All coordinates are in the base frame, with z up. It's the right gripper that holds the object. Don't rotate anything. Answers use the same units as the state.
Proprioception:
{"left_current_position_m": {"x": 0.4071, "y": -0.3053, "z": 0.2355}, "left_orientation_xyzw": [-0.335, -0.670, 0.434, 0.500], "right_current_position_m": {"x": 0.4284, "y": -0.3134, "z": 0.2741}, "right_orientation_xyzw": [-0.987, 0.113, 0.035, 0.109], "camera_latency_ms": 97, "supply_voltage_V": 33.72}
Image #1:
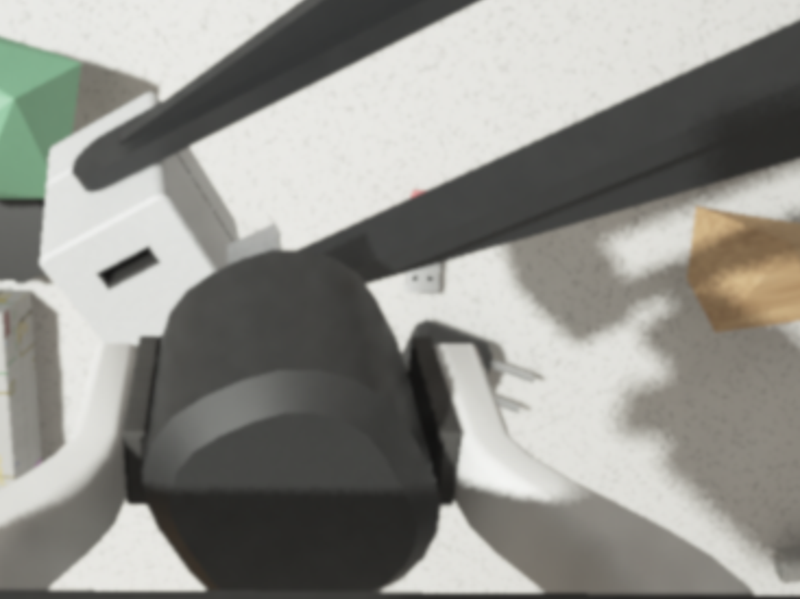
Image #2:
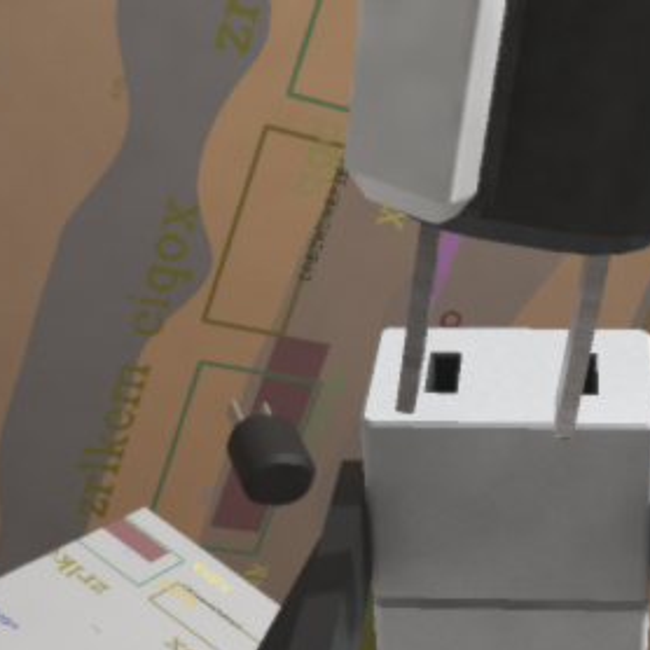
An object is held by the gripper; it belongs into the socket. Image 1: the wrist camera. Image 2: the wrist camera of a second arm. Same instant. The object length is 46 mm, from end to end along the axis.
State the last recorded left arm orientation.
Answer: [-0.335, -0.670, 0.434, 0.500]
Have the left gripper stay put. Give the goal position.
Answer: {"x": 0.4071, "y": -0.3053, "z": 0.2355}
